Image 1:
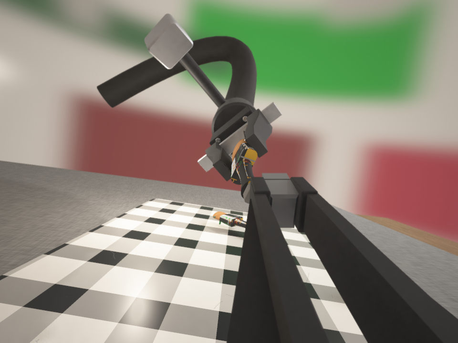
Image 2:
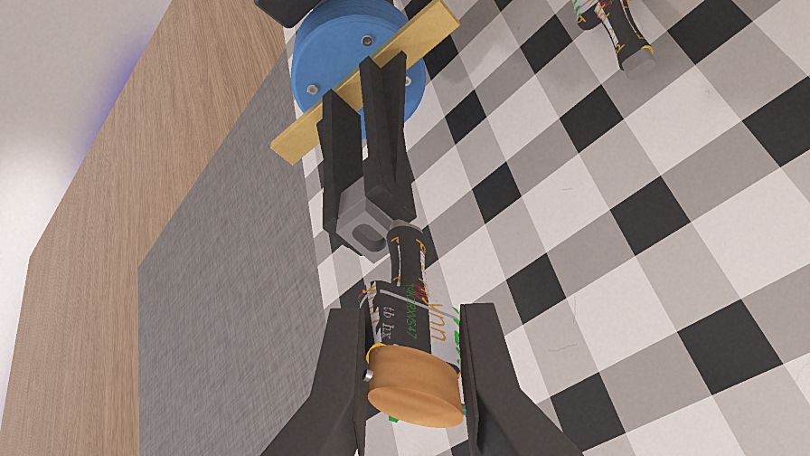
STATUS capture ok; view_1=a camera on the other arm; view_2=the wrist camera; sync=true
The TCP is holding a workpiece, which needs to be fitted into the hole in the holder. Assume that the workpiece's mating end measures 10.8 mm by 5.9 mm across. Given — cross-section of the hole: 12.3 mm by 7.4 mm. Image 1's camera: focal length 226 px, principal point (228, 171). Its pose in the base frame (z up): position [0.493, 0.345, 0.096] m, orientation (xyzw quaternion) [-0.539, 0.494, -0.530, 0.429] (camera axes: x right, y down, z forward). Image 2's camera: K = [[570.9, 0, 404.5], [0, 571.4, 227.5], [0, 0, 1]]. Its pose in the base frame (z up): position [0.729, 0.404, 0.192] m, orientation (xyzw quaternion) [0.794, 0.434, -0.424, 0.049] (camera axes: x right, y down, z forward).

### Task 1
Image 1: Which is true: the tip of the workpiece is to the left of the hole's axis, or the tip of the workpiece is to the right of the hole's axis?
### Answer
Left
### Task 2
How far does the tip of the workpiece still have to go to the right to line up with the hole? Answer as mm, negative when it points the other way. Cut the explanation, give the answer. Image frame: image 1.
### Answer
12
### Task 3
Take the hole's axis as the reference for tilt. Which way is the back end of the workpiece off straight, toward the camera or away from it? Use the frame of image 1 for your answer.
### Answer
Toward the camera, by 3.2°.
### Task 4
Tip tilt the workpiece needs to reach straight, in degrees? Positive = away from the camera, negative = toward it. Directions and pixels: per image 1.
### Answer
-3.2°
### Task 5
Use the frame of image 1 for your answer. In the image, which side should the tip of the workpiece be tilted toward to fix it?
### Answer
Left
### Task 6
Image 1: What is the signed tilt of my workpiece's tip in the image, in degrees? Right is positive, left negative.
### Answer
2.1°
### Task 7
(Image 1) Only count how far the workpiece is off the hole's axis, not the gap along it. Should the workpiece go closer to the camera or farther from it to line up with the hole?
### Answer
Closer
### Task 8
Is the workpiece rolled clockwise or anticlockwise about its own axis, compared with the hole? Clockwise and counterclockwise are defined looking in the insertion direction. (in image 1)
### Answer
Anticlockwise
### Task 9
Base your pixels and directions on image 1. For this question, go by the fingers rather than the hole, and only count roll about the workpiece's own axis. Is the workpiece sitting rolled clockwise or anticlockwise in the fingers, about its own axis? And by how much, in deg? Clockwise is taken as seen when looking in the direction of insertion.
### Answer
Clockwise, 28.9°
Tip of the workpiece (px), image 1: (251, 196)
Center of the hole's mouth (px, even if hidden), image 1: (272, 188)
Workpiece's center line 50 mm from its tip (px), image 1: (242, 160)
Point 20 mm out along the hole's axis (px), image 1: (267, 173)
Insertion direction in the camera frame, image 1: [0.00, 0.39, -0.92]
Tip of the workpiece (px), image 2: (405, 230)
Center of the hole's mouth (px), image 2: (369, 238)
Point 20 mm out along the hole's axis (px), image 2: (367, 279)
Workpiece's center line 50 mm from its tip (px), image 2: (412, 341)
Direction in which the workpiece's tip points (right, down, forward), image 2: [-0.03, -0.54, 0.84]
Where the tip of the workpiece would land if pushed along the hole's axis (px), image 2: (405, 229)
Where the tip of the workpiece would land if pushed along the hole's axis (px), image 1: (251, 196)
